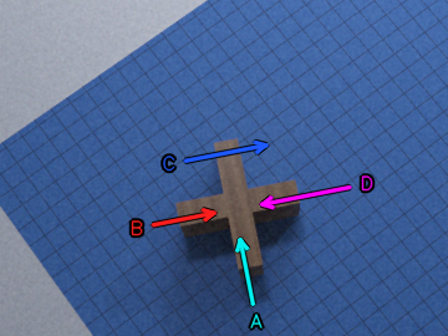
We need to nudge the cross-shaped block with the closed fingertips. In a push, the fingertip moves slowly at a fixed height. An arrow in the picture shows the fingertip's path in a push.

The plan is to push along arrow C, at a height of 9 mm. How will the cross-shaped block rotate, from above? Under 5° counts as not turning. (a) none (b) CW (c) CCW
b
